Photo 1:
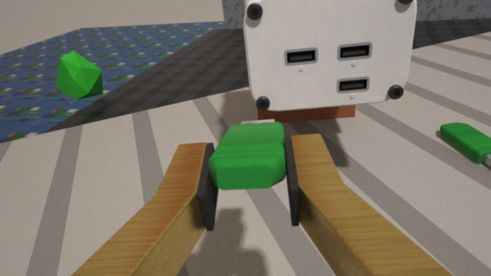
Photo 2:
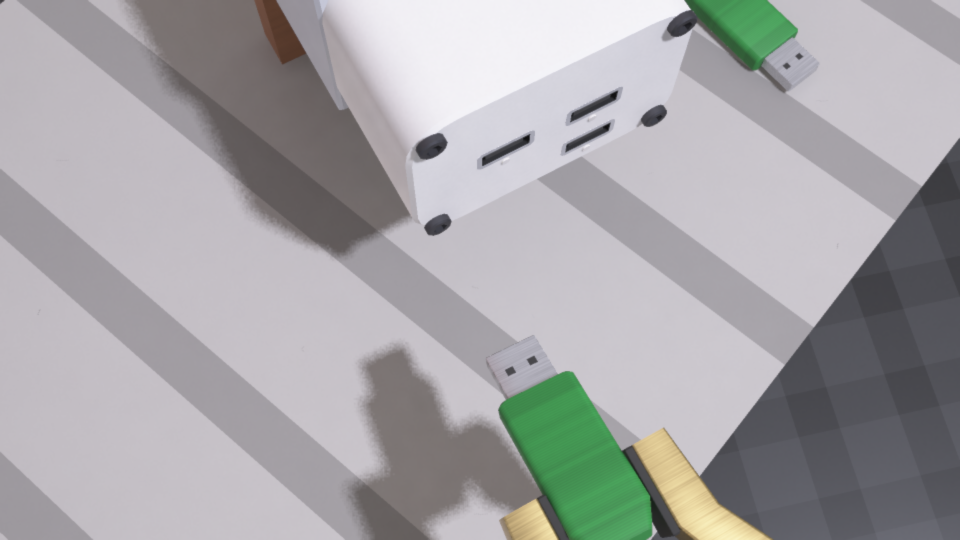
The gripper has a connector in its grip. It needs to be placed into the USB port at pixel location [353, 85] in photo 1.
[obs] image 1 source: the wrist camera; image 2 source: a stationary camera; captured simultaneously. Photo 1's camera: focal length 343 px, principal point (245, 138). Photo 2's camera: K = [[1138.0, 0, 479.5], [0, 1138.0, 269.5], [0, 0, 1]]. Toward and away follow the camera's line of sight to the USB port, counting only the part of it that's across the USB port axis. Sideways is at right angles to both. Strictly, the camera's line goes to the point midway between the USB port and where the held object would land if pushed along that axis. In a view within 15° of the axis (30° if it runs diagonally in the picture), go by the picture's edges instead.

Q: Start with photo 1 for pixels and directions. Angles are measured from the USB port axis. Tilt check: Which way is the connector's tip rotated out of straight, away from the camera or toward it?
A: The tip is rotated 14° away from the camera.
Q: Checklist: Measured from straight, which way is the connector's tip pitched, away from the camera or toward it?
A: The tip is pitched 14° away from the camera.
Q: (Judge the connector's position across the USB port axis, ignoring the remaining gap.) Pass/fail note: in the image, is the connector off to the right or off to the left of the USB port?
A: Off to the left
